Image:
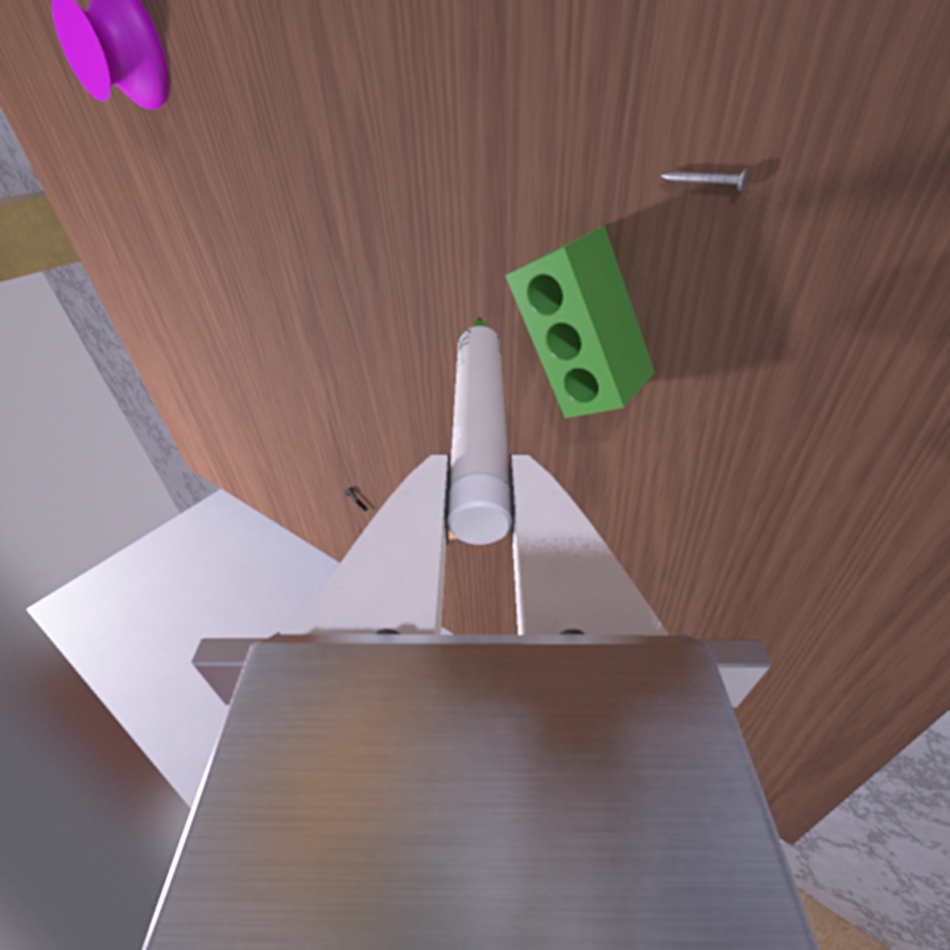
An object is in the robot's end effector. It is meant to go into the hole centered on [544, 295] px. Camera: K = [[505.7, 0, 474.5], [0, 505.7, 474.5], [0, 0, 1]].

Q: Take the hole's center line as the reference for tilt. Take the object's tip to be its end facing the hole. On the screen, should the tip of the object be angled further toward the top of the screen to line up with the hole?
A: No
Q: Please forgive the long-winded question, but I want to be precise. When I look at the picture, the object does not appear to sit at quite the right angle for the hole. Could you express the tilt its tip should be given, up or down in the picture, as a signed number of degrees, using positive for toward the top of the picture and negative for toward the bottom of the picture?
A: -23°
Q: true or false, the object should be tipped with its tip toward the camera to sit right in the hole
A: true
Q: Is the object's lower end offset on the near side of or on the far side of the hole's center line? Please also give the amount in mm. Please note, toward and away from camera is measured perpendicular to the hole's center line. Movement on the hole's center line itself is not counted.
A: far side, 19 mm
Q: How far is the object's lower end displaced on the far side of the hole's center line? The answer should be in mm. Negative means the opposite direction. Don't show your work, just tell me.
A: +19
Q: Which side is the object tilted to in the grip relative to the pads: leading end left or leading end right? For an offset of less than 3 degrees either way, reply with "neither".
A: neither
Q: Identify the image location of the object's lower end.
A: (479, 319)
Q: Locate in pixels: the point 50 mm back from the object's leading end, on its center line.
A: (479, 378)
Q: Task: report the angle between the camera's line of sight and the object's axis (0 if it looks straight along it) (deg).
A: 26 degrees
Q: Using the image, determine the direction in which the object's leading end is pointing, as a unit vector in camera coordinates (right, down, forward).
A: [0.01, -0.68, 0.73]
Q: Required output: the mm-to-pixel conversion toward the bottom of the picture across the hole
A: 2.2
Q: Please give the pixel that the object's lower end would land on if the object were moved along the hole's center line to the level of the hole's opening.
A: (509, 301)
